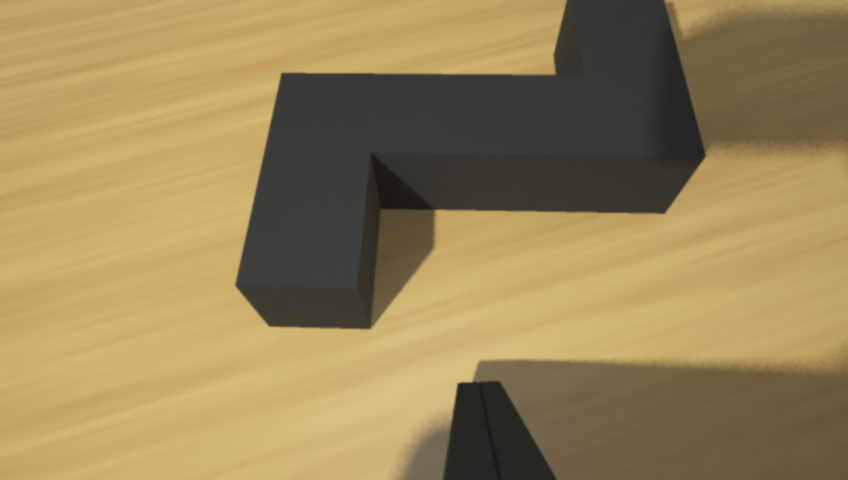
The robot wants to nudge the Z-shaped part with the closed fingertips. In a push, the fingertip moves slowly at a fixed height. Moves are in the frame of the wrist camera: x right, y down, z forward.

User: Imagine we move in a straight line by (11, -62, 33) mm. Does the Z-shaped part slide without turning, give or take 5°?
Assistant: No

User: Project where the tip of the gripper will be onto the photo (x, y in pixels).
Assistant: (506, 144)
